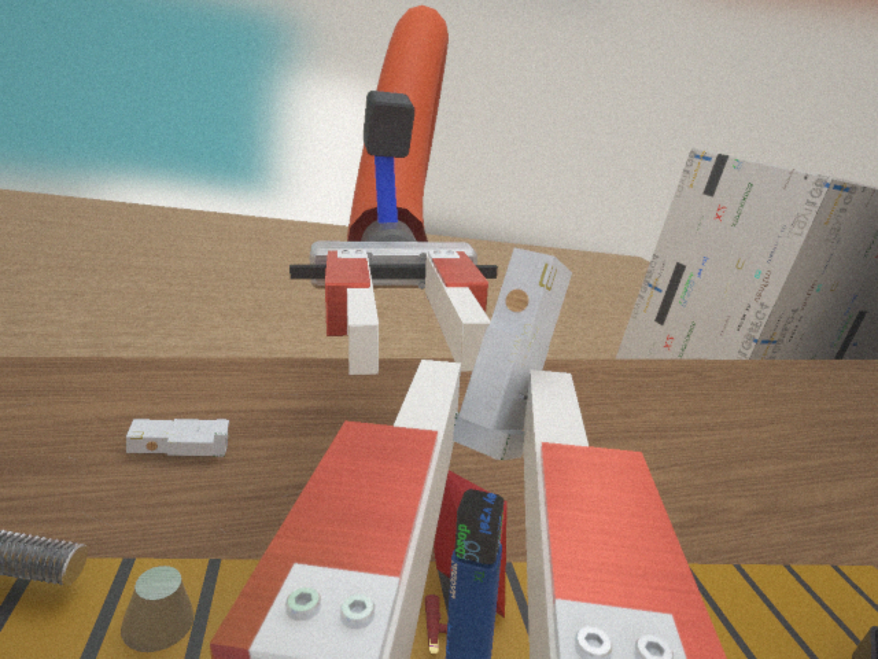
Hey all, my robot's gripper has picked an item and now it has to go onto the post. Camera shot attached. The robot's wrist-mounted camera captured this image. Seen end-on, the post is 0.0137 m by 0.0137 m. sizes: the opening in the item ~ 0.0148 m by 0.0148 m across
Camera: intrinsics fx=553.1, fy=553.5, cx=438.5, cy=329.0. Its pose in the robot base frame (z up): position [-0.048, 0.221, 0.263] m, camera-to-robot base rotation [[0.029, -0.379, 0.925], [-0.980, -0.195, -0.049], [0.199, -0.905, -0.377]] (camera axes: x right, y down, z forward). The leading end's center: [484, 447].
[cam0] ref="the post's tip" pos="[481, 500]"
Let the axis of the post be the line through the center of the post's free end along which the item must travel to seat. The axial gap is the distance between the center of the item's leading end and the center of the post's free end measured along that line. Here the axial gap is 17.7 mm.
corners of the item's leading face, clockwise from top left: [445, 437], [471, 436], [522, 457], [500, 461]
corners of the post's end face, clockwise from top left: [469, 488], [500, 494], [494, 514], [461, 507]
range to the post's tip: 18.9 cm
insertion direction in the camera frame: [-0.04, 0.94, 0.34]
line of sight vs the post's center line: 53°
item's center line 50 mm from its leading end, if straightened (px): [496, 298]
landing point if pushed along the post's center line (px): [480, 494]

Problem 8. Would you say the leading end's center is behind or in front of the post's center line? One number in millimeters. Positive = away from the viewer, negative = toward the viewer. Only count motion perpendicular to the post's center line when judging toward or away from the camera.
4

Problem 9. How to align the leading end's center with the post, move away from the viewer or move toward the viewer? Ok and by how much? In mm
toward, 4 mm

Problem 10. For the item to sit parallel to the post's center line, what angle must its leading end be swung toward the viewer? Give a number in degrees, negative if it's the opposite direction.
-21

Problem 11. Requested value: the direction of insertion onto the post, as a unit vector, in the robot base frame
[-0.04, -0.16, -0.99]

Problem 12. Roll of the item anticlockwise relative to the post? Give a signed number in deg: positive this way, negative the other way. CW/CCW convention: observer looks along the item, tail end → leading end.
-17

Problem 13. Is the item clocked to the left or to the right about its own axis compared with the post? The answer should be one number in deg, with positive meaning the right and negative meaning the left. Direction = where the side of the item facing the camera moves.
-17

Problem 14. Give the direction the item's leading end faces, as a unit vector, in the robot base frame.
[-0.37, 0.11, -0.92]

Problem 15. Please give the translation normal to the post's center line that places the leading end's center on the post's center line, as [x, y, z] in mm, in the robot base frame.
[-3.7, 0.0, 0.2]

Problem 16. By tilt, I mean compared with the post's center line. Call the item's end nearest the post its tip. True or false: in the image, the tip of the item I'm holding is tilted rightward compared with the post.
False

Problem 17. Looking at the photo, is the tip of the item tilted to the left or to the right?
To the left.

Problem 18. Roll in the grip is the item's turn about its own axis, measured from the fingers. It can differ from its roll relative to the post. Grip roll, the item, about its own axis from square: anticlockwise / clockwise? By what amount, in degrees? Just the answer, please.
clockwise, 23°

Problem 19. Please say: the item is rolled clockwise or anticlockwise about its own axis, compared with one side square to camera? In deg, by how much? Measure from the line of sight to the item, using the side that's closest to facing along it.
clockwise, 21°
